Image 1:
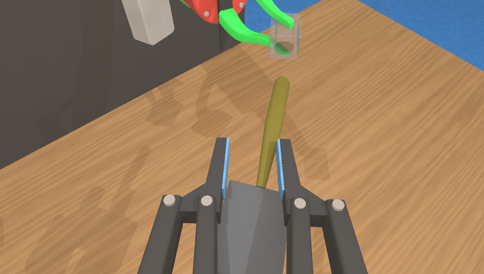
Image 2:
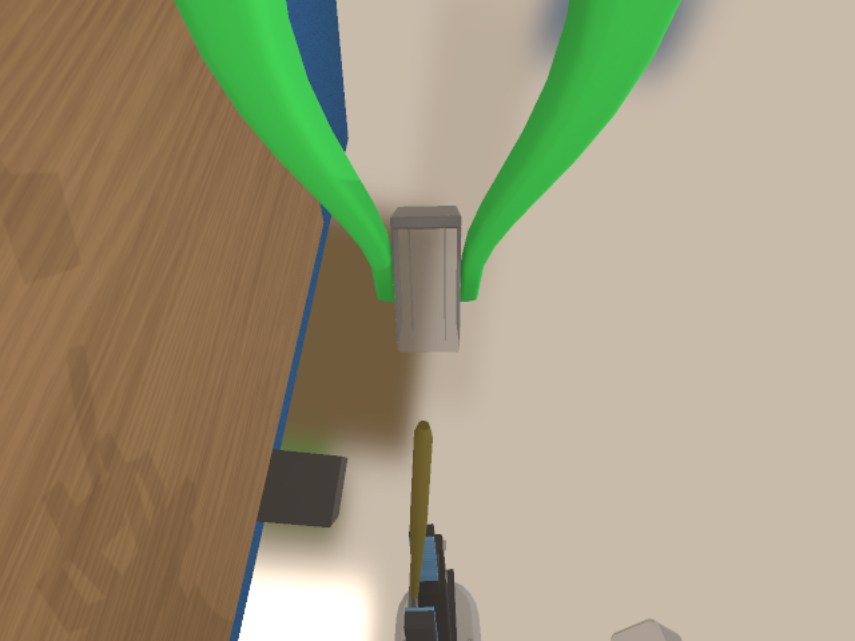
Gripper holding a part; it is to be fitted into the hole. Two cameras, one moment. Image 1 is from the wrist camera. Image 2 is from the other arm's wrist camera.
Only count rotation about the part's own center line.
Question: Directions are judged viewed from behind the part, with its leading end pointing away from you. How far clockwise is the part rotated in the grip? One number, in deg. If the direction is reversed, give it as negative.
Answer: 4
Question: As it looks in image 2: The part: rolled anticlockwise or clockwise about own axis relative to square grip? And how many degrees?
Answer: anticlockwise, 4°
